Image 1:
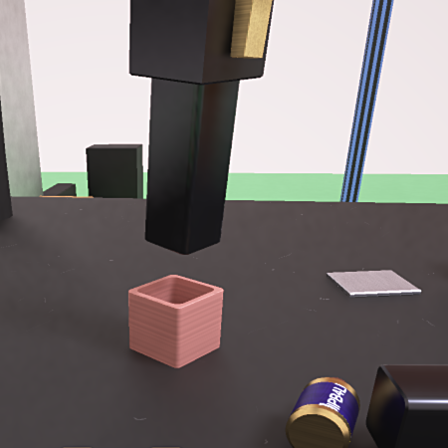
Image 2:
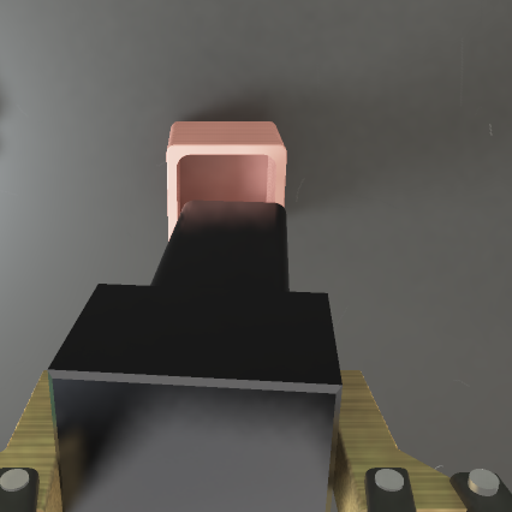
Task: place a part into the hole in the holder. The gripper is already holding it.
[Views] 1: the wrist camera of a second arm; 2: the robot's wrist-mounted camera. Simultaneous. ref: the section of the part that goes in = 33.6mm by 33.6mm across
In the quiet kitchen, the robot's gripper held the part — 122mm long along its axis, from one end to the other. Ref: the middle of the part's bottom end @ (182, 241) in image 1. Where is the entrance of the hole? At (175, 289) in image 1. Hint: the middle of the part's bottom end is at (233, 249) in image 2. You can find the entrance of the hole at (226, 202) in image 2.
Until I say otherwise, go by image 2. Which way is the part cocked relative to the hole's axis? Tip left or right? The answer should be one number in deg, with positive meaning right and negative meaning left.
5.4

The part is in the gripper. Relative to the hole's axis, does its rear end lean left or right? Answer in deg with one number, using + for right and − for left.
-5.4

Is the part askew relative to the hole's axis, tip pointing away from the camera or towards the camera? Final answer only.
away

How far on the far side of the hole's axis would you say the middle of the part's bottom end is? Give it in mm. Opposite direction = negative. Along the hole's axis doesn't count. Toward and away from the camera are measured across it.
7.0

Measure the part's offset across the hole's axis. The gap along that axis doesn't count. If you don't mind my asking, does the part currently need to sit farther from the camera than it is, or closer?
closer

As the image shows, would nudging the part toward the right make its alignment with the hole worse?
Yes

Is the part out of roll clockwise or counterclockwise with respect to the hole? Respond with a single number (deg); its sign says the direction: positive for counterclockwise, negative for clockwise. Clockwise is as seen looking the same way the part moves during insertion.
0.0

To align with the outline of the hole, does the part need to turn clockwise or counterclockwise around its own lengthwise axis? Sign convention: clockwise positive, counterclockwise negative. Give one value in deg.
0.0
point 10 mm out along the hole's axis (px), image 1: (175, 273)
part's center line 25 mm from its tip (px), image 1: (185, 197)
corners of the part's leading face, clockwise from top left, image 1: (143, 240), (180, 227), (220, 242), (184, 256)
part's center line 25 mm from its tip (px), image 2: (228, 279)
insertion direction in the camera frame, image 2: [0.00, -0.43, 0.90]
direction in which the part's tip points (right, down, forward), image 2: [0.10, -0.40, 0.91]
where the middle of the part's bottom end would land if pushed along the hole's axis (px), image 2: (230, 220)
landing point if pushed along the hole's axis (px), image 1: (181, 286)
